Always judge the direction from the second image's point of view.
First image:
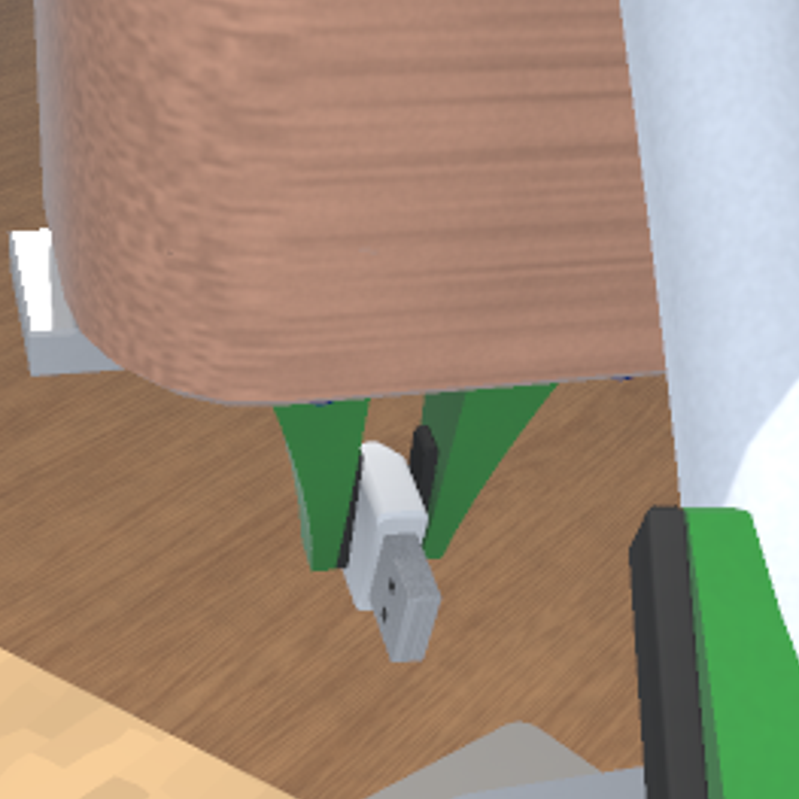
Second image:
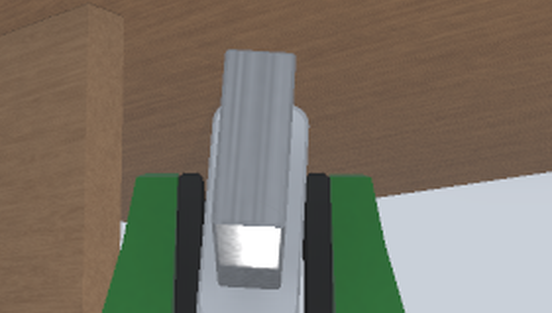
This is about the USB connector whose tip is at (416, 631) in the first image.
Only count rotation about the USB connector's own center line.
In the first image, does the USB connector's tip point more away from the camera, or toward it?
Toward
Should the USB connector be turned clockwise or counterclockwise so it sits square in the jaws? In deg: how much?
4° counterclockwise
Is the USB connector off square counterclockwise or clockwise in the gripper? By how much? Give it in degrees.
4° clockwise
